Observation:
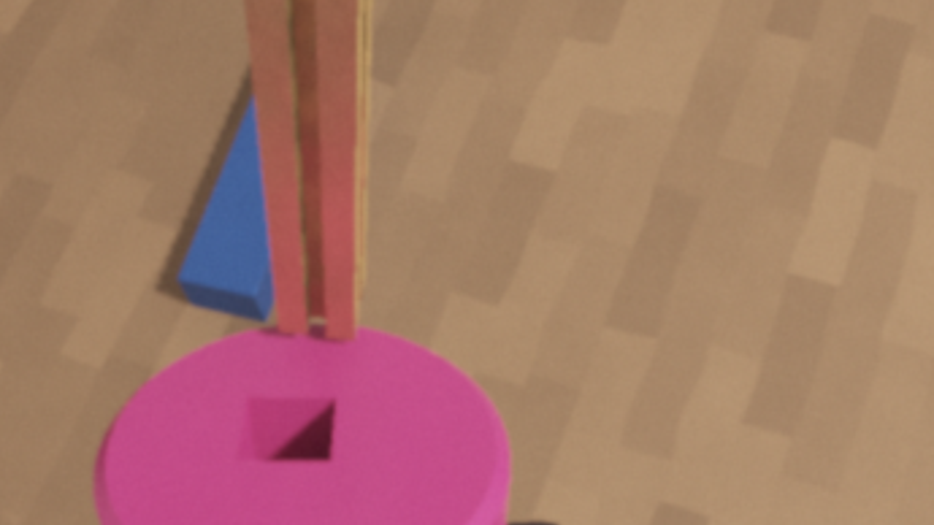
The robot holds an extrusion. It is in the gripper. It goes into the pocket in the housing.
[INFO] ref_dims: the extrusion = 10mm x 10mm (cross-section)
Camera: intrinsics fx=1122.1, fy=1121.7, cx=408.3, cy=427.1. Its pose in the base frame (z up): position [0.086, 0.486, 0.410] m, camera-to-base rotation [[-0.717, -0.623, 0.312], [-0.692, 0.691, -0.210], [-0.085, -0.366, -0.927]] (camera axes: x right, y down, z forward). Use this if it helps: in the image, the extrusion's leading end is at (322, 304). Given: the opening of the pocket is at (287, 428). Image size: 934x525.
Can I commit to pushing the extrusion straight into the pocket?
Not yet. Swing the extrusion's tail end 20.4° to the far side, pivoting on its tip. Twist it 5.6° counterclockwise, as seen from its tail end. Shift the extrusion 5.7 mm left and 19.6 mm to the near side. Then guide it straight in.
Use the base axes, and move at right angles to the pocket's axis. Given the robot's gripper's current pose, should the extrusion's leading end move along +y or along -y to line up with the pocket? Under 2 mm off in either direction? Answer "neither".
+y
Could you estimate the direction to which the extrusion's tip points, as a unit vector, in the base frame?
[0.04, 0.15, -0.99]
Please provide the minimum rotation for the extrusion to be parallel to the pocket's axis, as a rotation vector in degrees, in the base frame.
[13, 16, 3]
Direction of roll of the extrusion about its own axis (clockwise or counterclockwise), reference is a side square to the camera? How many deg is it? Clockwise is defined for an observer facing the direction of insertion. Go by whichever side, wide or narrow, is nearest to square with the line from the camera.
Clockwise, 10.6°
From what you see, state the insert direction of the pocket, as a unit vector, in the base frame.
[-0.24, 0.36, -0.90]
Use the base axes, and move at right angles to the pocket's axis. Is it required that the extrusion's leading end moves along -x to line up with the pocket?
Yes
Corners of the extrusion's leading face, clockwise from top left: (291, 268), (365, 277), (354, 341), (278, 331)
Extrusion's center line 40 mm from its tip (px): (314, 90)
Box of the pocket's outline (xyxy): [235, 396, 336, 461]
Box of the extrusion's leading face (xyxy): [278, 268, 365, 341]
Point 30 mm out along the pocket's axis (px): (265, 218)
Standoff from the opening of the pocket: 3.6 mm
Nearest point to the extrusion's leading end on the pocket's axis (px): (285, 406)
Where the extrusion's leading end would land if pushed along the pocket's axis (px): (324, 325)
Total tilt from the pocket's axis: 20.4°
